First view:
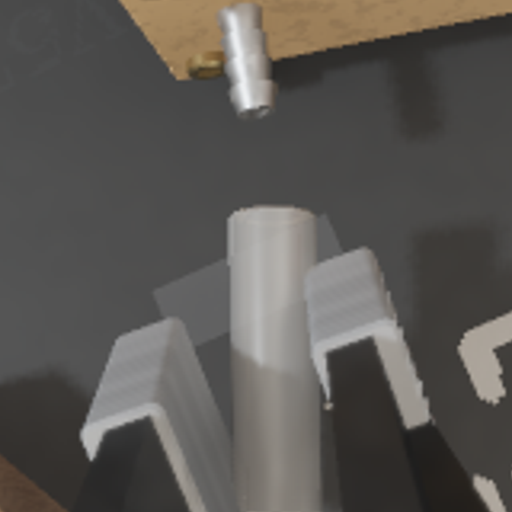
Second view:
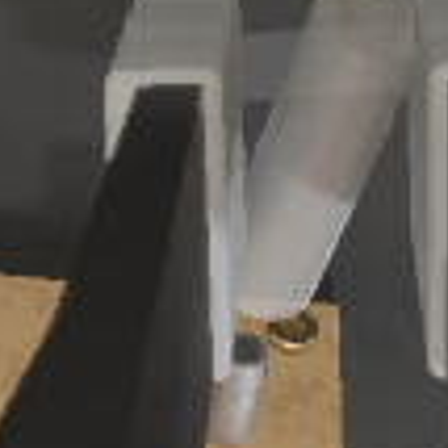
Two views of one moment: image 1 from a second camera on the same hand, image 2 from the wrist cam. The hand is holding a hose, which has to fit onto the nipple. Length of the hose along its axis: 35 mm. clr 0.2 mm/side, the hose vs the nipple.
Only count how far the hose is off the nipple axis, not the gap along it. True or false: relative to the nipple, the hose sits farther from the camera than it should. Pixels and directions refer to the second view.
False
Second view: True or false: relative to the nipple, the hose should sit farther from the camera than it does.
True
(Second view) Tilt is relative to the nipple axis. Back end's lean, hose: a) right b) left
a
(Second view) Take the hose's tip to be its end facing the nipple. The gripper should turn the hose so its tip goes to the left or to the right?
So the tip goes to the right.
